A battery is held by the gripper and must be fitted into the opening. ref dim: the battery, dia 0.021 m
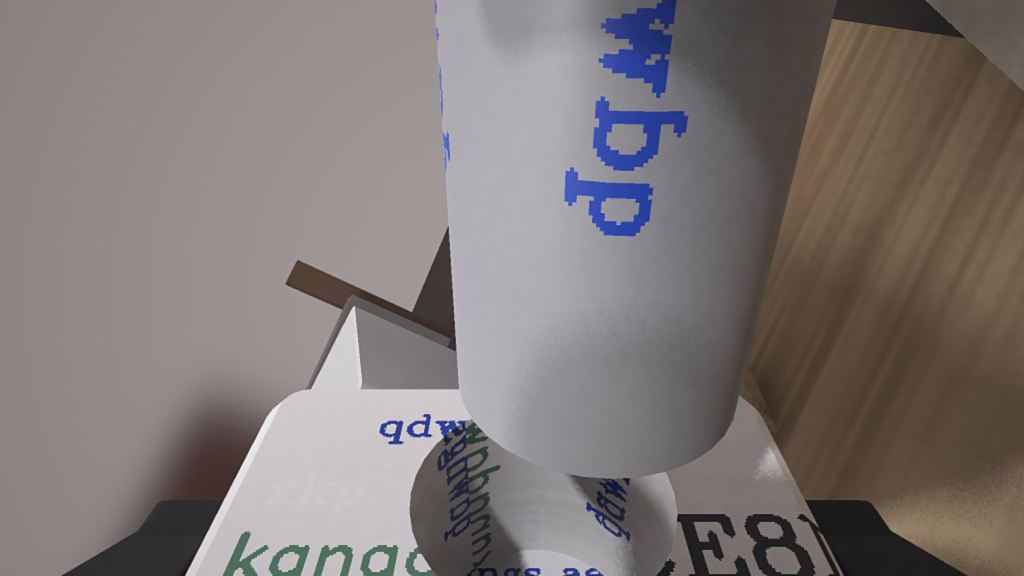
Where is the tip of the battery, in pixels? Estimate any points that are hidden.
[594, 377]
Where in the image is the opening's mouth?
[542, 492]
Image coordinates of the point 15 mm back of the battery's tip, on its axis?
[609, 195]
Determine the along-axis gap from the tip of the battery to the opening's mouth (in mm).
13
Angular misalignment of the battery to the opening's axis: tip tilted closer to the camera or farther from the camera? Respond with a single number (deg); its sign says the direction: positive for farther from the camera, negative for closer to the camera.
-0.1
